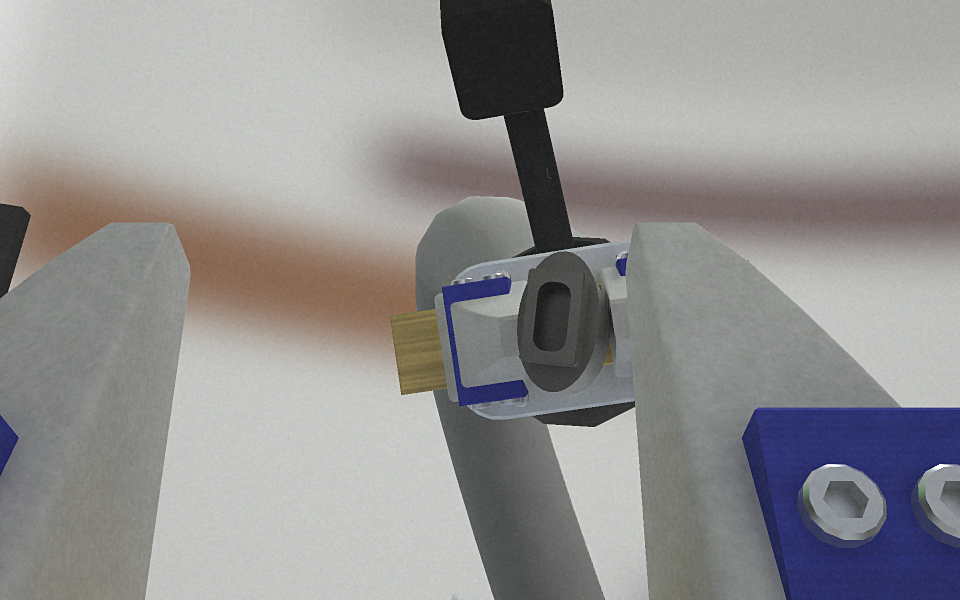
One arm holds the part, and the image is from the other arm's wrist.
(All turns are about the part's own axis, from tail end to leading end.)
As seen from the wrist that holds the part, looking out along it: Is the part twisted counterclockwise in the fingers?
yes
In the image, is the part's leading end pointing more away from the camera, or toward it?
toward
